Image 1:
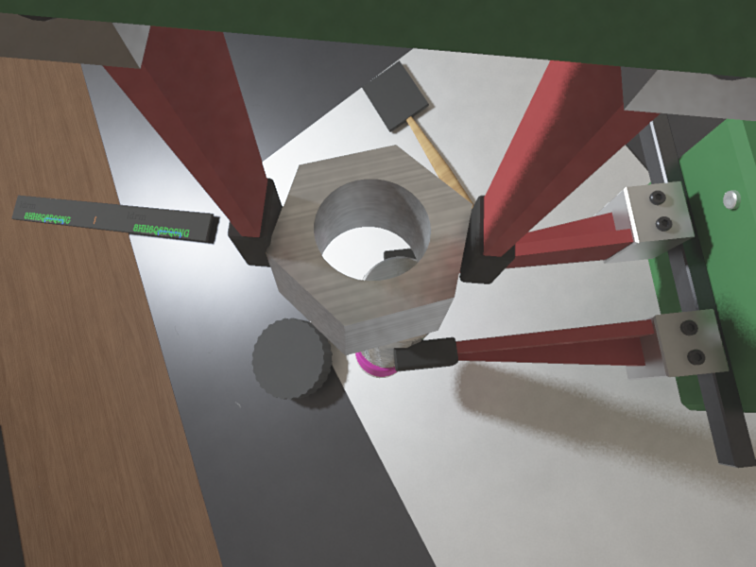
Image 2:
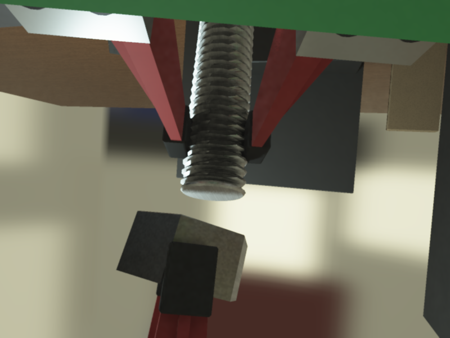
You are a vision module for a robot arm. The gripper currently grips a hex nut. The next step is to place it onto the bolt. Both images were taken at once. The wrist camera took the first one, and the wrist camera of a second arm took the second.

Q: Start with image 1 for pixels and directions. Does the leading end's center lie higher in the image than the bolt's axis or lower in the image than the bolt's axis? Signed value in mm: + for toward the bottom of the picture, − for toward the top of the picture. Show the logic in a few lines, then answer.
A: Leading end at (369, 270), bolt at (401, 297)
Gap along the axis ≈ 11.6 mm
Pushed straight on, it lands at (368, 281)
Its miss has a component of 15.7 px toward the top of the picture
Scale that way ≈ 3.68 px/mm
Offset = 15.7 / 3.68 = 4.3 mm
Answer: -4.3
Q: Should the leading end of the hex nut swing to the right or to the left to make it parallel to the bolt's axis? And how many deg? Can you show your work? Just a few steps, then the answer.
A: Leading end at (369, 270)
20 mm back along its center line: (372, 228)
If it were straight, that would be at (371, 244)
The difference has a component of 1.4 px to the right
At about 4.86 px/mm, that's 1.4 / 4.86 = 0.3 mm
Its rear end leans asin(0.3 / 20) = 1° that way, so its leading end points to the left
Answer: right, 1 deg
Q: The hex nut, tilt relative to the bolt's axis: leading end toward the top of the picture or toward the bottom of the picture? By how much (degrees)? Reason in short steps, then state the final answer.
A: Leading end at (369, 270)
20 mm back along its center line: (372, 228)
If it were straight, that would be at (371, 244)
The difference has a component of 16.6 px toward the top of the picture
At about 4.61 px/mm, that's 16.6 / 4.61 = 3.6 mm
Its rear end leans asin(3.6 / 20) = 10° that way, so its leading end points toward the bottom of the picture
Answer: down, 10 deg
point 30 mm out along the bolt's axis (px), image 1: (413, 267)
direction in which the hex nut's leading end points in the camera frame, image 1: [-0.05, 0.41, 0.91]
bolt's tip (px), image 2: (212, 194)
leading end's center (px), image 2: (195, 228)
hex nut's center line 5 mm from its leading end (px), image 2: (192, 242)
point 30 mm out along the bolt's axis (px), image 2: (205, 283)
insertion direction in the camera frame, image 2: [0.07, -0.94, 0.32]
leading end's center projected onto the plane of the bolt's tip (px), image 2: (198, 198)
